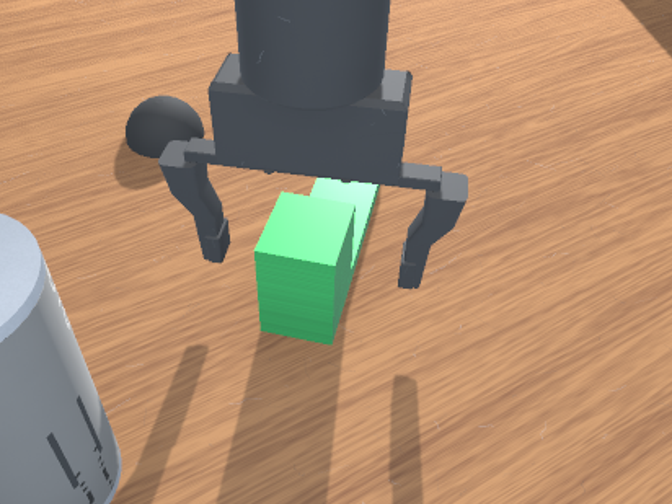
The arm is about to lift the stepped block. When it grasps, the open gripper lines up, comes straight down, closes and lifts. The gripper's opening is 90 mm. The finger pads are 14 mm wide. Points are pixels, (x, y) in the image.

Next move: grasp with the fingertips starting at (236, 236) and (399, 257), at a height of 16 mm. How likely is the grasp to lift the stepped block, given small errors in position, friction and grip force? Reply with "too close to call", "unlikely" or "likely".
too close to call
